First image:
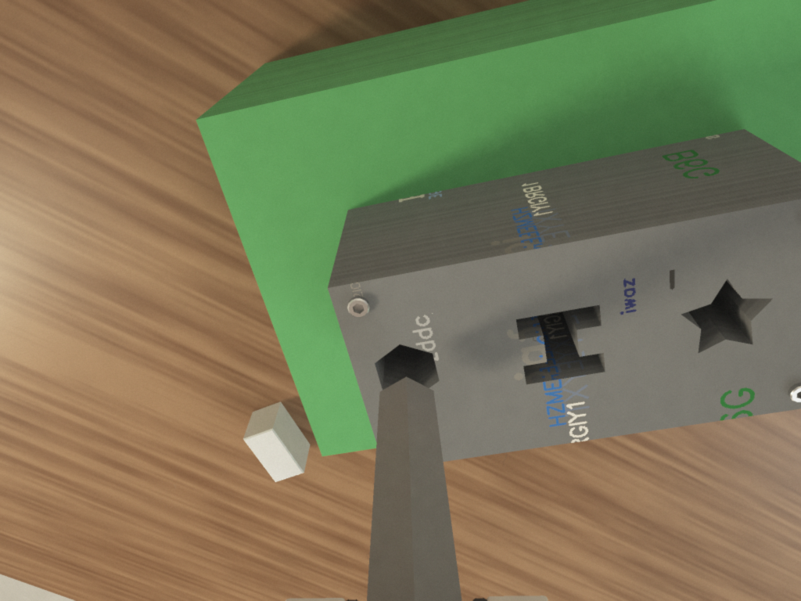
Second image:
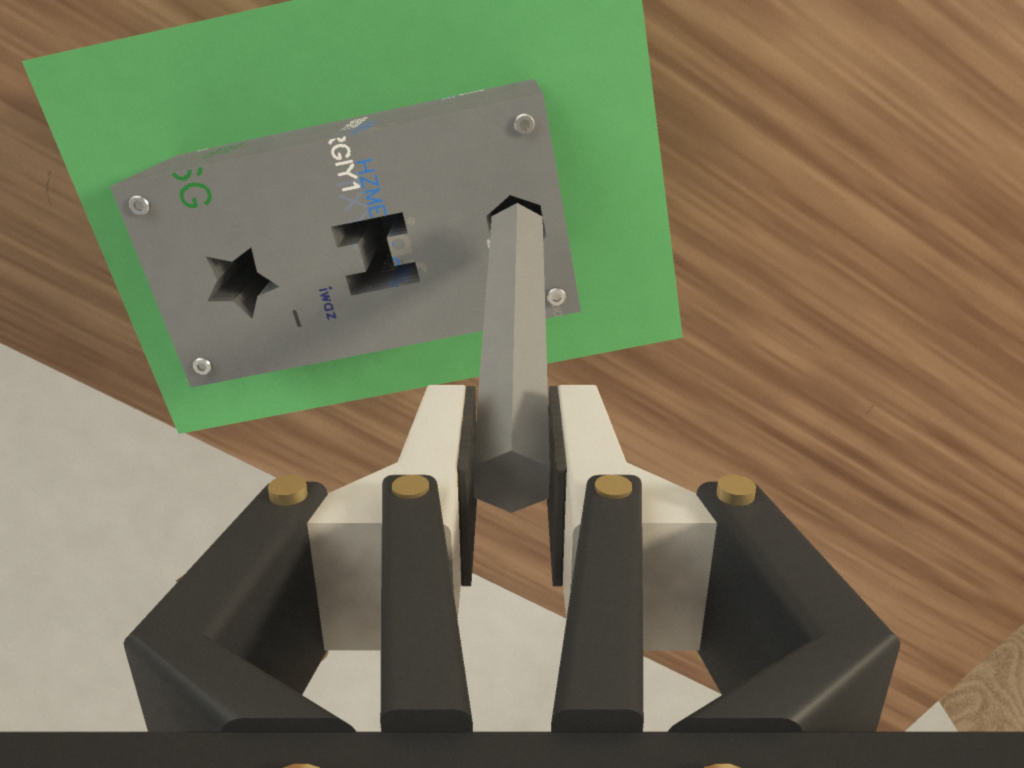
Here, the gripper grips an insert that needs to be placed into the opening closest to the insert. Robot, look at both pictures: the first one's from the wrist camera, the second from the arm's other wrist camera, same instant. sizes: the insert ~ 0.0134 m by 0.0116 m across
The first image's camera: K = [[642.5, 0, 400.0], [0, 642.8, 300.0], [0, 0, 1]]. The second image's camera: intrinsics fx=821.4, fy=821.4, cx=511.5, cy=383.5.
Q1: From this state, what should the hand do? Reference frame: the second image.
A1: Tilt the insert's back end 2.0 degrees right and 13.6 degrees up in the image, pivoting on its tip. Turn it 11.3 degrees counterclockwise, as seen from its back end. Move the insert 2 mm down in the image. Then guide it straight in.
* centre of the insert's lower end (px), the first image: [406, 405]
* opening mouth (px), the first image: [407, 372]
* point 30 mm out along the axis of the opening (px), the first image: [404, 465]
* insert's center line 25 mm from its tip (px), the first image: [409, 465]
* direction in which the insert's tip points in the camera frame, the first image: [-0.01, -0.27, 0.96]
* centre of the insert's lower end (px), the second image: [517, 229]
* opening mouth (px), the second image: [516, 226]
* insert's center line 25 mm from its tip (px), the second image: [515, 286]
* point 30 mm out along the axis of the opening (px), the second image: [519, 261]
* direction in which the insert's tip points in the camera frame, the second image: [0.02, -0.62, 0.79]
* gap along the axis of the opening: 10 mm
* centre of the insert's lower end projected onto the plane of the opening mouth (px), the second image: [515, 219]
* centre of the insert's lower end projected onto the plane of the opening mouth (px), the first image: [407, 378]

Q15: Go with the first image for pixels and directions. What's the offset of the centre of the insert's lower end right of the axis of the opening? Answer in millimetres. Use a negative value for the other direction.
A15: 0

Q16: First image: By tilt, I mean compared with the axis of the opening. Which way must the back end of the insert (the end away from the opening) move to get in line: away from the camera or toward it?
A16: Away from the camera

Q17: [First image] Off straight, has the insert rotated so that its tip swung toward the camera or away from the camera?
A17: Away from the camera
